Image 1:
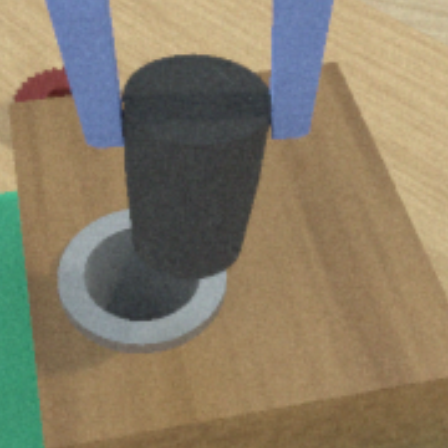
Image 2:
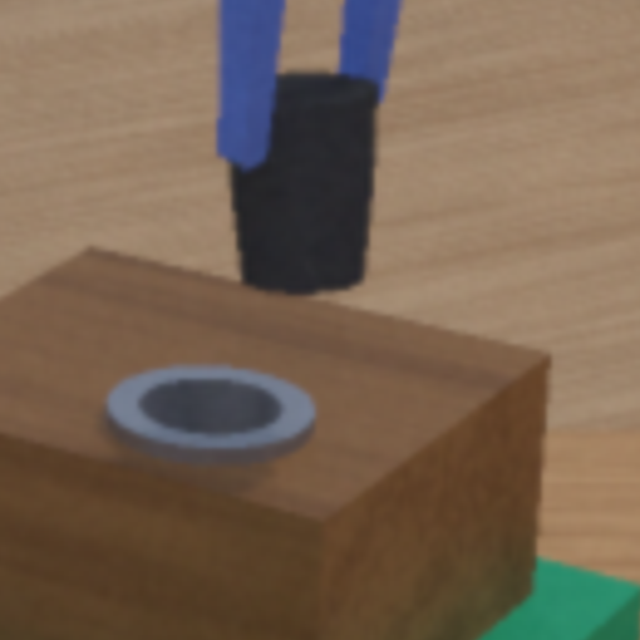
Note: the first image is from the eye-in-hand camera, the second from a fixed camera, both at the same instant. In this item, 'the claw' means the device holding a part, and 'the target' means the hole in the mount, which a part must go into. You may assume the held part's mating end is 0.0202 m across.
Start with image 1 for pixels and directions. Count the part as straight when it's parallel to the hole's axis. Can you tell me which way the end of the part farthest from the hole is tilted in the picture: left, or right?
Right
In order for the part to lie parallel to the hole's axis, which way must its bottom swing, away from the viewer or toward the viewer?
Away
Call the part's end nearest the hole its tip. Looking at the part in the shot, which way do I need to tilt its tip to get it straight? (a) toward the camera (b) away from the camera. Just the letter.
b
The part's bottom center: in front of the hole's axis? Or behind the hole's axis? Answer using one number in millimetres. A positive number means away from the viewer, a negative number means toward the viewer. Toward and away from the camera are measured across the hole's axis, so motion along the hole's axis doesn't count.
-9.7
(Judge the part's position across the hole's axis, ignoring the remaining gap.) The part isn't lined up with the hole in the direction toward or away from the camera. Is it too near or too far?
Too near
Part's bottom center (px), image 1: (187, 238)
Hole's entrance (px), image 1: (142, 272)
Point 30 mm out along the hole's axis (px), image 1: (138, 153)
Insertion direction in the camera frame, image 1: [-0.01, 0.75, 0.66]
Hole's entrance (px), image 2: (210, 406)
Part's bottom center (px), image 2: (302, 278)
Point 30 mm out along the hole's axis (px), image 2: (217, 214)
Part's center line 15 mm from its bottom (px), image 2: (301, 176)
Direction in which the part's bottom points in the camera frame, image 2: [0.07, 0.97, 0.25]
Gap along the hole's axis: 20.7 mm
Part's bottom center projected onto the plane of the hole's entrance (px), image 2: (296, 410)
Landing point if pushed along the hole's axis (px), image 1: (186, 317)
